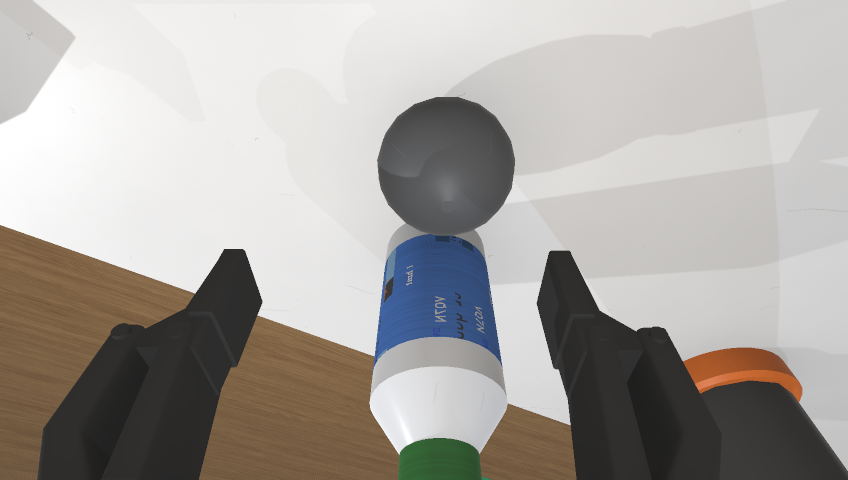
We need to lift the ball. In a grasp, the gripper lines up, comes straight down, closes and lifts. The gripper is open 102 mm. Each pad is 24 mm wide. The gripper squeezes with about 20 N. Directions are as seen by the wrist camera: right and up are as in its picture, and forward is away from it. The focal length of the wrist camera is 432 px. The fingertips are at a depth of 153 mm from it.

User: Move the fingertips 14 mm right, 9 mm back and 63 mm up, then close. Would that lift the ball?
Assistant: No.

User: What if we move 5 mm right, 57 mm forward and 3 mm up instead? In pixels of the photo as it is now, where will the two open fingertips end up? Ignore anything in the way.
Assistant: (311, 260) and (521, 261)

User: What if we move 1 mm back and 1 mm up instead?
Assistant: (253, 275) and (543, 276)

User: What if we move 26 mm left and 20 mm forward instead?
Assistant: (208, 272) and (462, 273)

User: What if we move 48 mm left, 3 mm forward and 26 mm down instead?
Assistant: (126, 346) and (407, 348)
